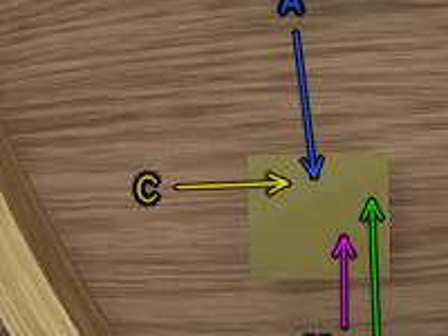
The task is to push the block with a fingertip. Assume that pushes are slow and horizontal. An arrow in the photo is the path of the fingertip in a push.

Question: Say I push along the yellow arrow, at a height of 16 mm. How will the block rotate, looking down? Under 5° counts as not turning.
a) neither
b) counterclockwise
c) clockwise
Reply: c
